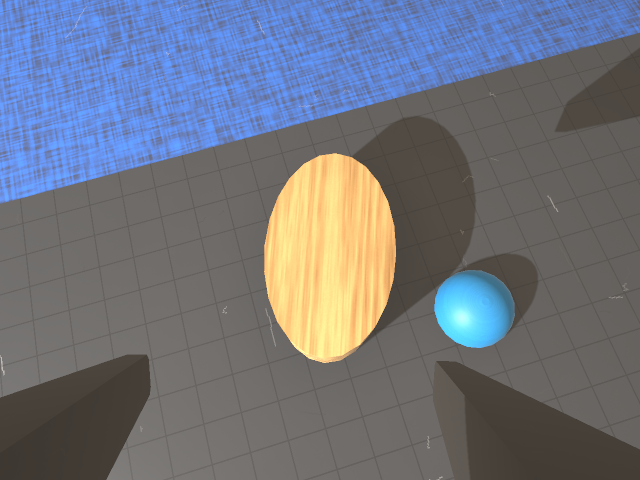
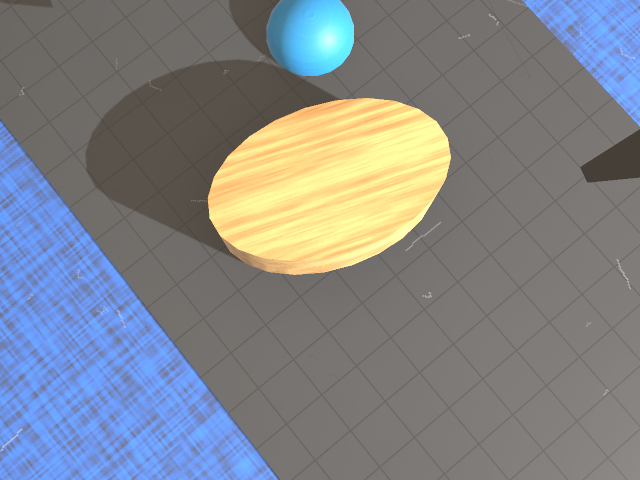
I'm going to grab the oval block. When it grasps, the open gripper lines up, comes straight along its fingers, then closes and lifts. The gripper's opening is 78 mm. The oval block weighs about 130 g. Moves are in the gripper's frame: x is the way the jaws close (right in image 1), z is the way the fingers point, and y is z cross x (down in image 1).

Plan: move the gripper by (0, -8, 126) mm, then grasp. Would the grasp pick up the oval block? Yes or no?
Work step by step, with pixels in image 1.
Open fingertips: (238, 243) and (384, 246)
Their height above the table: 29 mm
Way in: a finger hits the oval block at (395, 260).
Answer: No
